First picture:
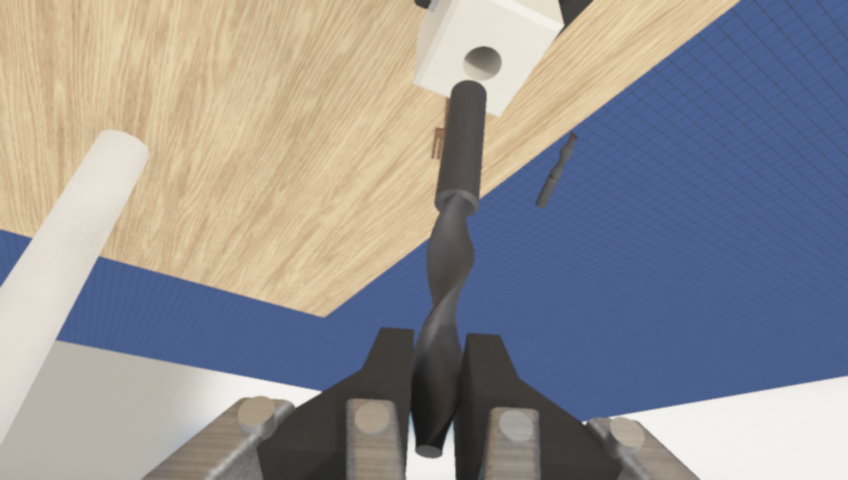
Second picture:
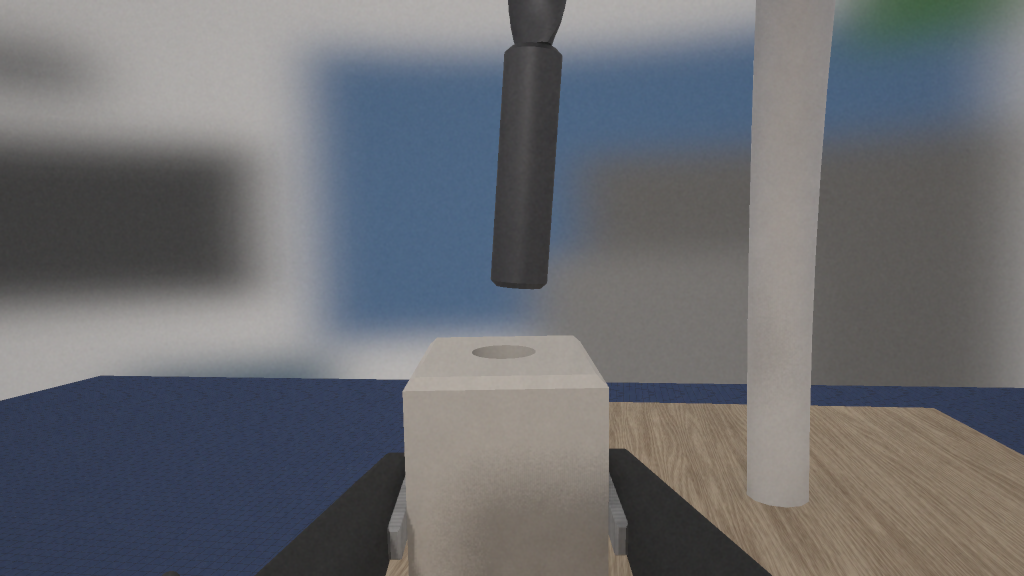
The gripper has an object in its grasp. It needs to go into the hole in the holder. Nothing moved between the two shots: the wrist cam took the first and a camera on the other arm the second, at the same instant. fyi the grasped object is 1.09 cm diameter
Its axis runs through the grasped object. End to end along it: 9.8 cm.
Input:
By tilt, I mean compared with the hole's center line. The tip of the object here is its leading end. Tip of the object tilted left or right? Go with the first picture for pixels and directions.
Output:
Right
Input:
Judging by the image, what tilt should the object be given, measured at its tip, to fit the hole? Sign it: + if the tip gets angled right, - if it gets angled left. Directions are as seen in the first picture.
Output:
-5°
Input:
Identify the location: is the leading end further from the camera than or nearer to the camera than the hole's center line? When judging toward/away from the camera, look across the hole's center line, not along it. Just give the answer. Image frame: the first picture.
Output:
Further
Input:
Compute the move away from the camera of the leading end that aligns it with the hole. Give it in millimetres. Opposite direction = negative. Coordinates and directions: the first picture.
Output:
-1.5
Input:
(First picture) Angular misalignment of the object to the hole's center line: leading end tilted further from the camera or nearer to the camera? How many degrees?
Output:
Further, 1°
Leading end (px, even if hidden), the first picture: (469, 93)
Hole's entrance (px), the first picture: (482, 64)
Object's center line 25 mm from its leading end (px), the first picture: (462, 151)
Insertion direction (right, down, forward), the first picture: [0.04, -0.81, 0.58]
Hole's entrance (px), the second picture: (503, 351)
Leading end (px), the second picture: (518, 286)
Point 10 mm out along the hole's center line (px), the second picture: (503, 298)
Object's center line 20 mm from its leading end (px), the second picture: (525, 181)
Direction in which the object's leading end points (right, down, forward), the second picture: [-0.06, 0.99, 0.08]
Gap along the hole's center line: 11.9 mm
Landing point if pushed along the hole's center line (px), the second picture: (519, 347)
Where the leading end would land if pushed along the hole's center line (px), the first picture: (468, 69)
